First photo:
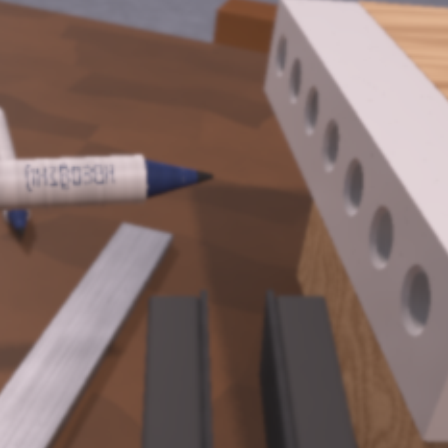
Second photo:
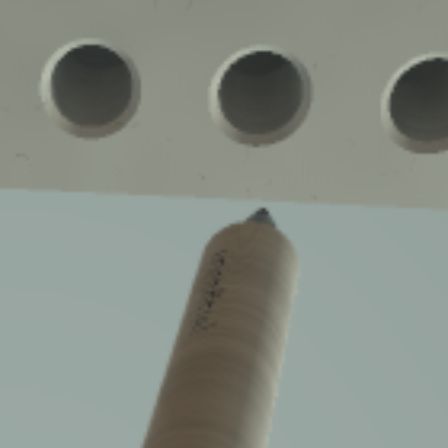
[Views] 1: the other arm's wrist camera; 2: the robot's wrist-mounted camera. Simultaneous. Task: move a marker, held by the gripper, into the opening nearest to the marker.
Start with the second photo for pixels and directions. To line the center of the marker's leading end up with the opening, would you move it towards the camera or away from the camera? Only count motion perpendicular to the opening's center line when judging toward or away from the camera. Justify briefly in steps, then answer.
The second photo: leading end at [263, 212], opening at [260, 96]
The first photo: leading end at [212, 176], opening at [353, 187]
Let g be the gap along the axis, d the offset away from the second photo's camera, and s the offset to the right in the second photo
s ≈ -0.2 mm
In the second photo it looks 13.6 mm out along the axis: 0.35 g + 0.93 d = 13.6
In the first photo it looks 33.7 mm out along the axis: 0.95 g - 0.1 d + 0.31 s = 33.7
Solving: g = 35.7 mm, d = 1.2 mm
Final answer: towards
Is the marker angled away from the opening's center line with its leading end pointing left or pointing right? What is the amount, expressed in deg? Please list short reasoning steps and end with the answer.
Leading end at [263, 212]
50 mm back along its center line: [216, 401]
If it were straight, that would be at [271, 426]
The difference has a component of 54.3 px left
At about 10.11 px/mm, that's 54.3 / 10.11 = 5.4 mm
Its tail end leans asin(5.4 / 50) = 6° that way, so its leading end points right
Final answer: right, 6 deg
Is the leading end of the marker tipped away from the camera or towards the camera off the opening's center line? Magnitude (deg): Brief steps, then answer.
Leading end at [263, 212]
50 mm back along its center line: [216, 401]
If it were straight, that would be at [271, 426]
The difference has a component of 26.3 px towards the camera
At about 8.57 px/mm, that's 26.3 / 8.57 = 3.1 mm
Its tail end leans asin(3.1 / 50) = 4° that way, so its leading end points away from the camera
Final answer: away, 4 deg
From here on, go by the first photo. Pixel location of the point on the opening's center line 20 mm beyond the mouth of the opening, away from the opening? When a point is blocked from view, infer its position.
[275, 183]
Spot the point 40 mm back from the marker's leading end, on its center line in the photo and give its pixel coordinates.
[47, 183]
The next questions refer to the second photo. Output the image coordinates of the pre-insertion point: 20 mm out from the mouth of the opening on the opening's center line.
[262, 153]
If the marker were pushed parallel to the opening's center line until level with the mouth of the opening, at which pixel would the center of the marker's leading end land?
[259, 103]
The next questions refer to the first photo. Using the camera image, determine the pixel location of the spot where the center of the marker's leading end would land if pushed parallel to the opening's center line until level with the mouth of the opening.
[354, 183]
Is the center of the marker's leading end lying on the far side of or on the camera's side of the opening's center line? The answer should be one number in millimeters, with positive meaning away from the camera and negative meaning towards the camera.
-0.5
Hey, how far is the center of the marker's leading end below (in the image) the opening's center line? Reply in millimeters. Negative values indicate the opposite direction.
-0.9
